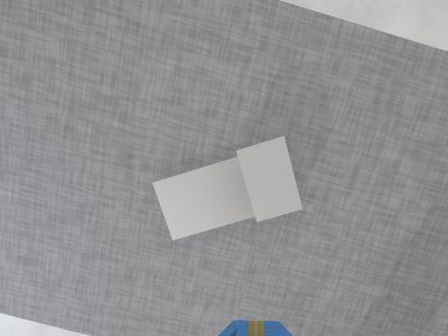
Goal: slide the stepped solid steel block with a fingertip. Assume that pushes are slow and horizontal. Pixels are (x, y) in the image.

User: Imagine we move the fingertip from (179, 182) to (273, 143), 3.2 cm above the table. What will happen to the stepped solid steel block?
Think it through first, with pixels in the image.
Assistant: In the image, it goes mostly right.
The center of mass is at (247, 187).
The push's line passes above the center of mass.
Pushing right, above the center of mass, turns it clockwise.
Answer: It slides, and turns clockwise by about 40° (seen from above).
